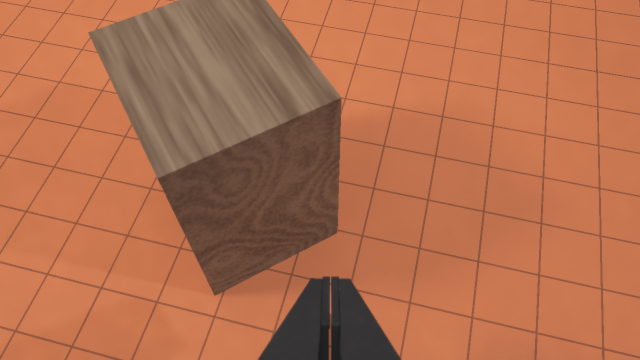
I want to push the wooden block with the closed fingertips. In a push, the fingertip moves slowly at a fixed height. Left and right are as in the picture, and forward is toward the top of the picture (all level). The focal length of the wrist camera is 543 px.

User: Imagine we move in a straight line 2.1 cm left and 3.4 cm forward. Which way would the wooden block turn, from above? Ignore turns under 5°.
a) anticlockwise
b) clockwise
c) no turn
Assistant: c

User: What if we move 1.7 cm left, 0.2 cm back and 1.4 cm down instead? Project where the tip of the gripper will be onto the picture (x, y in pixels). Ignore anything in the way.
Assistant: (263, 338)

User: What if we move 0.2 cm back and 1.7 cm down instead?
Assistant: (330, 341)

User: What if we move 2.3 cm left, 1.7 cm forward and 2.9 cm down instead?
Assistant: (248, 286)

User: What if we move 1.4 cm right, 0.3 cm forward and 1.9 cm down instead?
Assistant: (383, 321)
